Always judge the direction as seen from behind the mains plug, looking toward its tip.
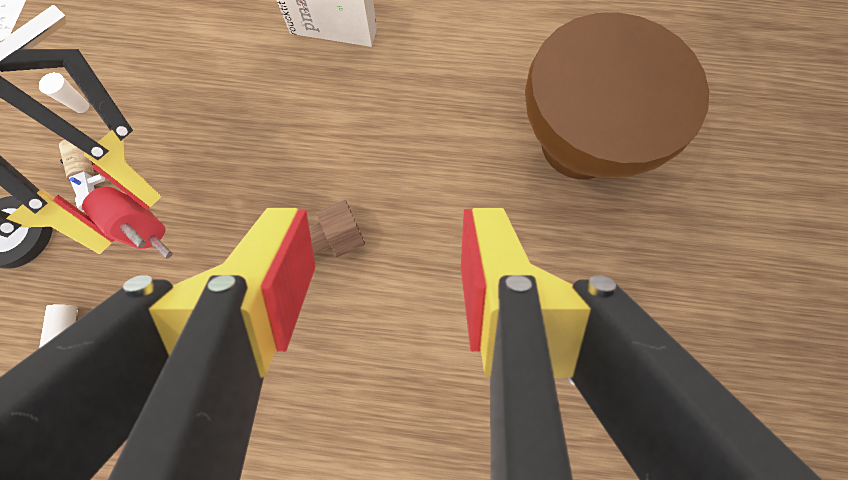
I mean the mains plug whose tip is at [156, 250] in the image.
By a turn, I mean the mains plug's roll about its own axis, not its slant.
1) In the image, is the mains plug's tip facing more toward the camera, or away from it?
Toward
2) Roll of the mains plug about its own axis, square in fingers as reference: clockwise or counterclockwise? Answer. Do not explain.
Clockwise
